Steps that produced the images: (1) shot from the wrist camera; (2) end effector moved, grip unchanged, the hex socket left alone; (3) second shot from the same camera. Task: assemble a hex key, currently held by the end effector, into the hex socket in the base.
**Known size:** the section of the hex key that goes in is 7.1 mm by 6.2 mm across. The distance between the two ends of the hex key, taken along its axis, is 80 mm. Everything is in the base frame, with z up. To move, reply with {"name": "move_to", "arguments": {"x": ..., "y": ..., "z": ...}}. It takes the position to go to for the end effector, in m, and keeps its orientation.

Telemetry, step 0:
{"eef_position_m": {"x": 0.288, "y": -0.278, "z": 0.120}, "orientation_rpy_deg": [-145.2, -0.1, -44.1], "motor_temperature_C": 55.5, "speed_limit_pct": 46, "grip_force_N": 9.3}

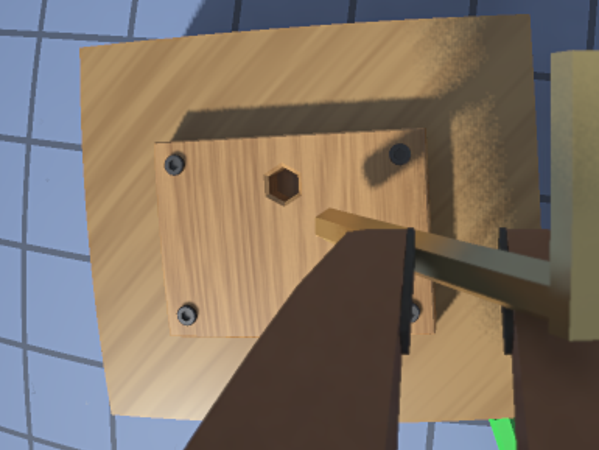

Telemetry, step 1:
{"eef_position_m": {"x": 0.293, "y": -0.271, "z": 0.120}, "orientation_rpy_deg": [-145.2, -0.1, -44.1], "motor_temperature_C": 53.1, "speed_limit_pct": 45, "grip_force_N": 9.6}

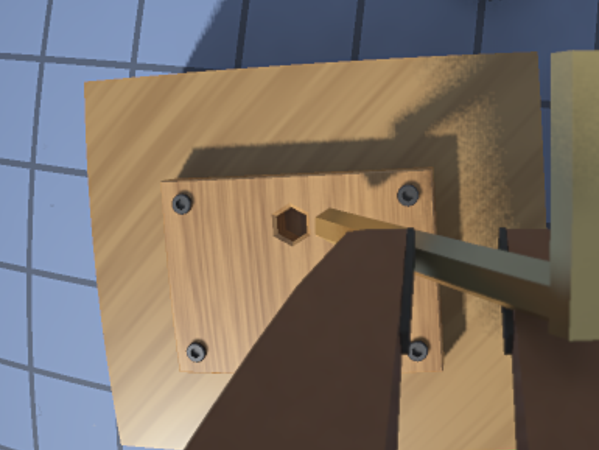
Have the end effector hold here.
{"name": "move_to", "arguments": {"x": 0.293, "y": -0.271, "z": 0.120}}
